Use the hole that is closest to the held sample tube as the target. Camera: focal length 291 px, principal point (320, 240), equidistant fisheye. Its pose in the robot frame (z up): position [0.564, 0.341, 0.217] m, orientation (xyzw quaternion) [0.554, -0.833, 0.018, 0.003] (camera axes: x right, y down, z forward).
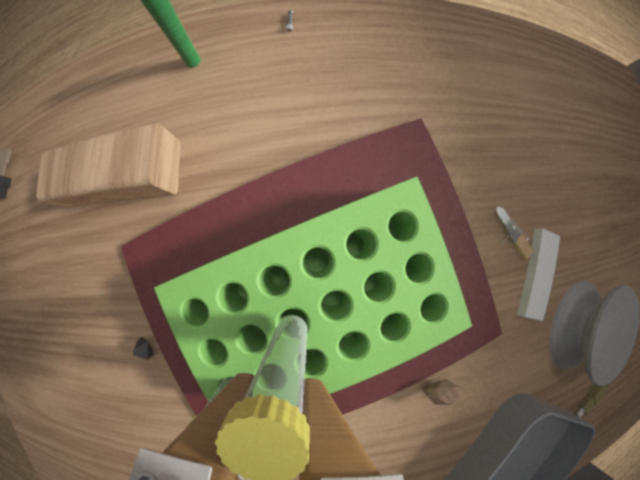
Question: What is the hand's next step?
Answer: It's lined up and straight, so push it straight in.
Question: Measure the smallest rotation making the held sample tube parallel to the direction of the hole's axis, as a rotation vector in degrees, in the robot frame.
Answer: [0, 0, 0]
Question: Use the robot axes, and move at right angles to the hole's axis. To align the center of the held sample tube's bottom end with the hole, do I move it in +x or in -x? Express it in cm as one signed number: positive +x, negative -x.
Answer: +0.04
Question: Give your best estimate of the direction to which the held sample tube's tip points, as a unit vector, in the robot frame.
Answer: [0.00, 0.00, -1.00]
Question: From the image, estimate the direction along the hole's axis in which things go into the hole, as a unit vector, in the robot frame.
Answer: [0.00, 0.00, -1.00]
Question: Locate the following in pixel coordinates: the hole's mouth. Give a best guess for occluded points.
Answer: (292, 323)
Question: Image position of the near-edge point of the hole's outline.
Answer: (296, 309)
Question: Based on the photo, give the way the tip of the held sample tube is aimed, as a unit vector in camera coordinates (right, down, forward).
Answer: [-0.02, 0.03, 1.00]
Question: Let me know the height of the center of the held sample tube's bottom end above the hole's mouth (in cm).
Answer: 0.94 cm
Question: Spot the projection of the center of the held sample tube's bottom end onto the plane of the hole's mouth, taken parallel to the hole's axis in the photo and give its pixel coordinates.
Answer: (293, 324)
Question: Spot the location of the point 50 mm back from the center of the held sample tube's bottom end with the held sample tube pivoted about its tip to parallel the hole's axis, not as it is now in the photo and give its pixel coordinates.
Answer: (280, 375)
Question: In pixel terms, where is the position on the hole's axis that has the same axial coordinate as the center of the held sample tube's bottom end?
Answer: (291, 328)
